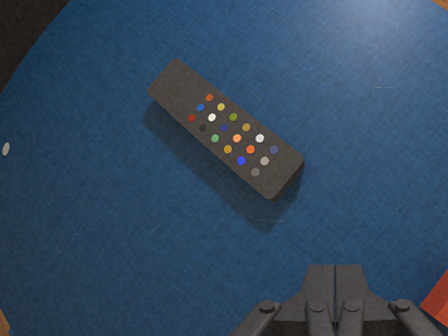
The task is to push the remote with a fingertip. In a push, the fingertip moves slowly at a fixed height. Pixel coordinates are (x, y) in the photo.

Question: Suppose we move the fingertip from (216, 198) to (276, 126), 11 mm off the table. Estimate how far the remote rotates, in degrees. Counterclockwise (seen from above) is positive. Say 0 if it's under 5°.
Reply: 34
